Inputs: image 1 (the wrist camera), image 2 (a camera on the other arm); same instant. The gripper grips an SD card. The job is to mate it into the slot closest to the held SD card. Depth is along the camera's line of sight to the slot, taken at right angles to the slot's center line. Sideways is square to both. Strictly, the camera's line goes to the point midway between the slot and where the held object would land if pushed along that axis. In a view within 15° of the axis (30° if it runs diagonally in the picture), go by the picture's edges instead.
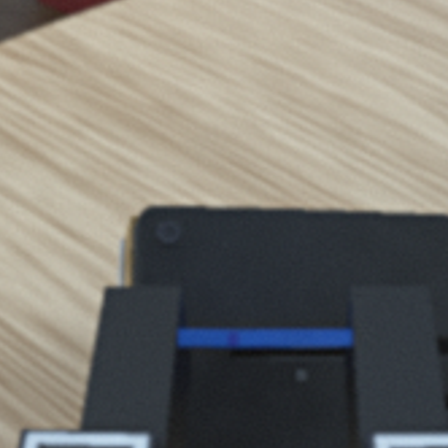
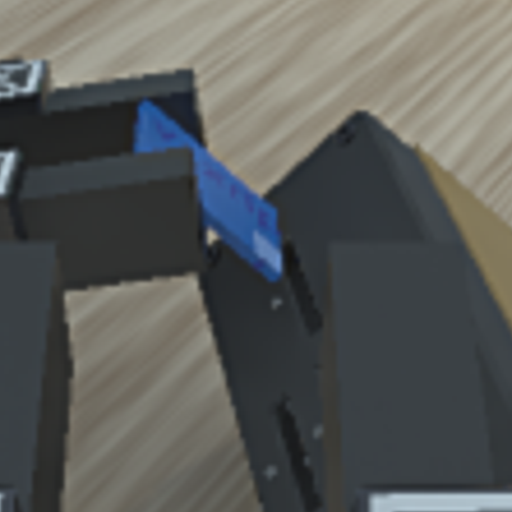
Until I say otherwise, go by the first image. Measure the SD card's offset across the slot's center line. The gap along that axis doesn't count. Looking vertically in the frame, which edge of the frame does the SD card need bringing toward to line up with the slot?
The bottom edge
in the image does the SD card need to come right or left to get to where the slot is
right
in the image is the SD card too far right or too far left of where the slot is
too far left
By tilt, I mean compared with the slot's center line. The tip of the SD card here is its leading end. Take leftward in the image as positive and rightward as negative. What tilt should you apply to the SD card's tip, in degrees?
13°
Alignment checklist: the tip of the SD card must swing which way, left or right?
left
